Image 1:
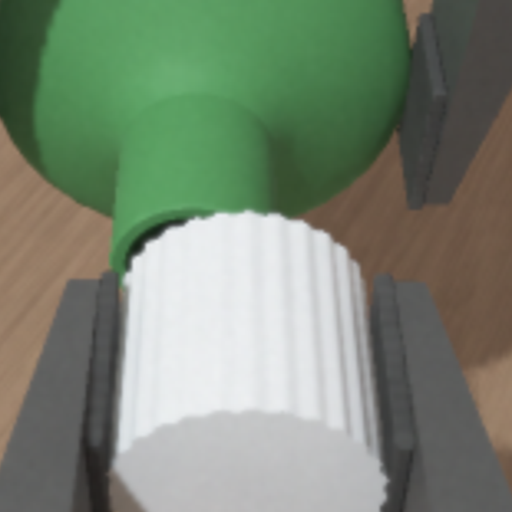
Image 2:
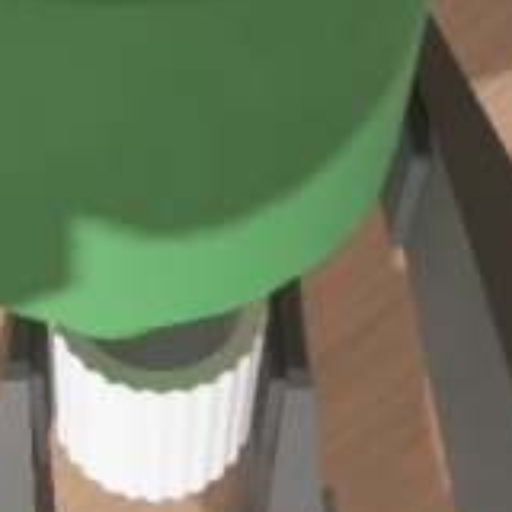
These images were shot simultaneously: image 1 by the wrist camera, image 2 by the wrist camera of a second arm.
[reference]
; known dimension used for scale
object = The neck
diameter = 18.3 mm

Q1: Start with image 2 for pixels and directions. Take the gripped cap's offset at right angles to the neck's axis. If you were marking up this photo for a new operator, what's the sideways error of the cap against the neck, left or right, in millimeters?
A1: Right, 5.3 mm
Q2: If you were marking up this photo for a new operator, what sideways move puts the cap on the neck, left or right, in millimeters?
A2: Left, 5.3 mm
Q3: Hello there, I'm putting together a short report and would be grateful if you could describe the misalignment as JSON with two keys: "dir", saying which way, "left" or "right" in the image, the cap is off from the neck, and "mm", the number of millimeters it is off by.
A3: {"dir": "right", "mm": 5.3}
